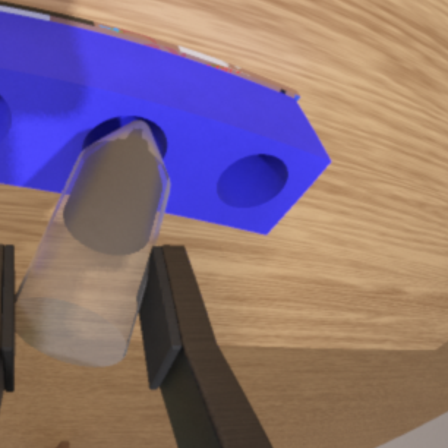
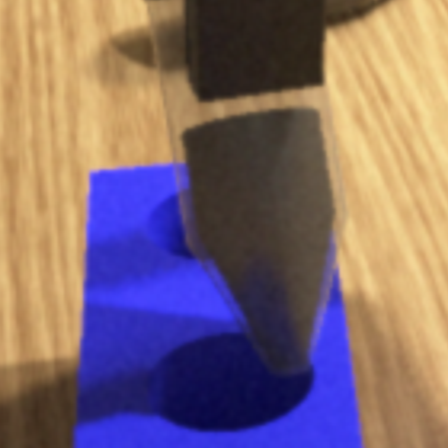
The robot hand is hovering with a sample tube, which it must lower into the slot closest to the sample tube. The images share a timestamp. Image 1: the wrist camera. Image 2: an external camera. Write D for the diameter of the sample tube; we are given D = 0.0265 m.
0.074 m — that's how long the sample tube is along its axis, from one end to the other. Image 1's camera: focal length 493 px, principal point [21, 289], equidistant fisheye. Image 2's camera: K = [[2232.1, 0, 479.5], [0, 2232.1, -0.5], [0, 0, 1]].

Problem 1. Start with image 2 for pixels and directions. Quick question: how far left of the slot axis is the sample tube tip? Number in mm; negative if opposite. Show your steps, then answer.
Tip at [290, 369], slot at [229, 380]
Gap along the axis ≈ 1.3 mm
Pushed straight in, it lands at [291, 376]
Its miss has a component of 61.7 px right
Scale that way ≈ 6.16 px/mm
Offset = 61.7 / 6.16 = 10.0 mm
So: -10.0

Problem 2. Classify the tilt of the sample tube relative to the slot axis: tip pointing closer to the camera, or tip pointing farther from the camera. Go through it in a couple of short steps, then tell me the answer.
If it were straight, the sample tube would be seen about 55° from end-on
It's seen about 75° from end-on
Its rear end leans 75 - 55 = 20° farther from the camera, so its tip points closer to the camera
So: closer
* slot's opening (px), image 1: [124, 149]
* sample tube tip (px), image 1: [139, 129]
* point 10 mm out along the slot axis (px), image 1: [129, 171]
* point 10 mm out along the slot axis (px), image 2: [224, 329]
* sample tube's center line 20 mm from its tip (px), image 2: [271, 250]
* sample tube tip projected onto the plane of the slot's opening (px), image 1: [138, 126]
